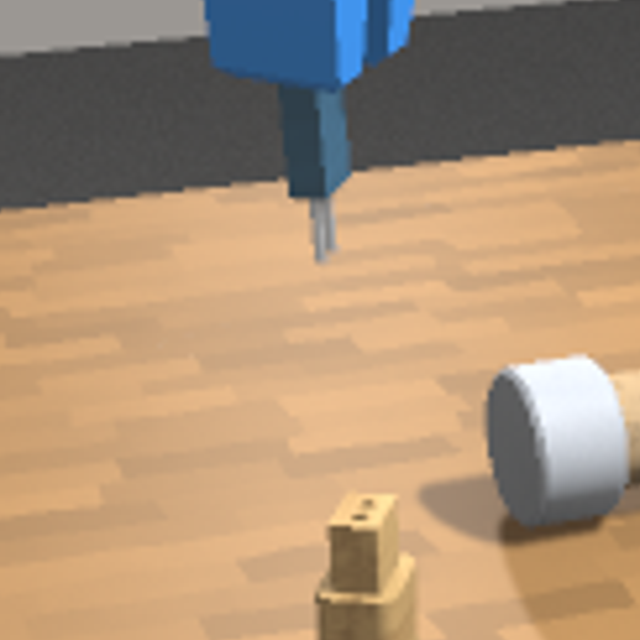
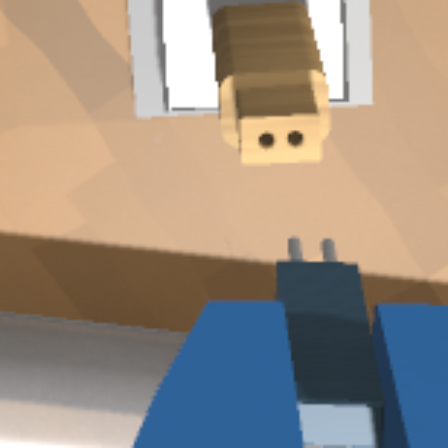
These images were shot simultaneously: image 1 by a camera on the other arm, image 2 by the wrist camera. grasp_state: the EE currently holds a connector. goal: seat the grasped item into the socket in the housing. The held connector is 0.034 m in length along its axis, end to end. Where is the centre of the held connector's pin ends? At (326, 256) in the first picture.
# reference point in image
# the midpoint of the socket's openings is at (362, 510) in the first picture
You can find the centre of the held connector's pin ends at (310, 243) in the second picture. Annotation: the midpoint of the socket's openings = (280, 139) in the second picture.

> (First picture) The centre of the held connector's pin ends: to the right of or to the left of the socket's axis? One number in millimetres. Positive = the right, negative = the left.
-2.7
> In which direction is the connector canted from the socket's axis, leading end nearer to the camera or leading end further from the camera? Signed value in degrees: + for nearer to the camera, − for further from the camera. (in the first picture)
-1.2
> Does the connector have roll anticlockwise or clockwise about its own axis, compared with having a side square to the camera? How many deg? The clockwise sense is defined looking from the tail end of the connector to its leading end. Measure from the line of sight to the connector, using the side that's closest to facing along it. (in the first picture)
Can't tell exactly from this view: somewhere between 61.0° clockwise and 4.0° clockwise. I'd look again from closer, or from another side.
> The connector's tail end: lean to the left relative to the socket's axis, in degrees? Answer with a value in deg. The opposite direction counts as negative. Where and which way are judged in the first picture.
1.9
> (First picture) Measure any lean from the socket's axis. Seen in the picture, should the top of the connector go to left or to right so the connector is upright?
right
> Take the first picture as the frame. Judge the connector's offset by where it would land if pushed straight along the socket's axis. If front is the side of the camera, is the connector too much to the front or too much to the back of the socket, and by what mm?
Too much to the back, 1.5 mm.
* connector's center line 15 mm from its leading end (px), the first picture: (314, 127)
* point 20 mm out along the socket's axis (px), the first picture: (354, 354)
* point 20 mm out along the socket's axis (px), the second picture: (295, 217)
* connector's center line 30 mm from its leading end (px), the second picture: (333, 401)
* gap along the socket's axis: 31.5 mm
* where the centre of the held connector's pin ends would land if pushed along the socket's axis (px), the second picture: (285, 116)
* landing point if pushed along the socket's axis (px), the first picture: (340, 506)
